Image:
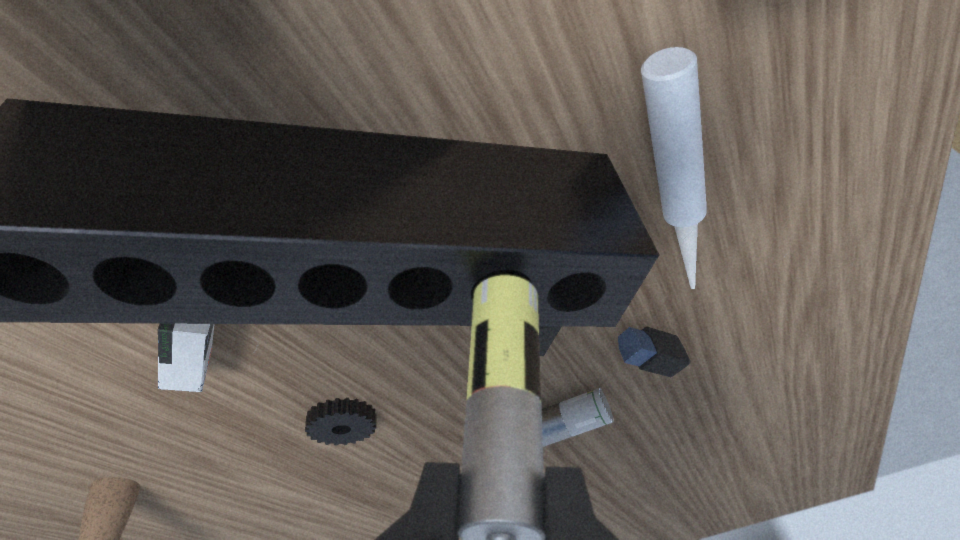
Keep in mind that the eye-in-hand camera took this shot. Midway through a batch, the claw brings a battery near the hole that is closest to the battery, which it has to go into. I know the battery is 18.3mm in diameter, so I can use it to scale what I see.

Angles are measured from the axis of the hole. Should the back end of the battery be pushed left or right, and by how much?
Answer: Right, 11°
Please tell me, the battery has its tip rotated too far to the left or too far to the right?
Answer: Too far to the right.
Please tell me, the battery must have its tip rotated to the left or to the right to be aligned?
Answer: To the left.
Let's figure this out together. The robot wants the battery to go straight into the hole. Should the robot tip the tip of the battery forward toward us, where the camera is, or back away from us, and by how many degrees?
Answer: Forward toward us, 2 degrees.
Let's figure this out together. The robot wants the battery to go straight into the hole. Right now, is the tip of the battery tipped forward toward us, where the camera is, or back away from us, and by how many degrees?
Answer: Back away from us, 2 degrees.
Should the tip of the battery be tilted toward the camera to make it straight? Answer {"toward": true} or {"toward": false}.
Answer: {"toward": true}
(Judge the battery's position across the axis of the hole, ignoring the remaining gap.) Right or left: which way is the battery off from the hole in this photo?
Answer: It's off to the right.
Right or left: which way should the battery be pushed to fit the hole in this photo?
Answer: It should be pushed to the left.
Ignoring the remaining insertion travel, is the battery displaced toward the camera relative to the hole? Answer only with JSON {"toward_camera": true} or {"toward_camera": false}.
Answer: {"toward_camera": true}
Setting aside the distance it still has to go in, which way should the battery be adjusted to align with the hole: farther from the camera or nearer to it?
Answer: Farther
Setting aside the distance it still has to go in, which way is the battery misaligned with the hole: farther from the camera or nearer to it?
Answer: Nearer
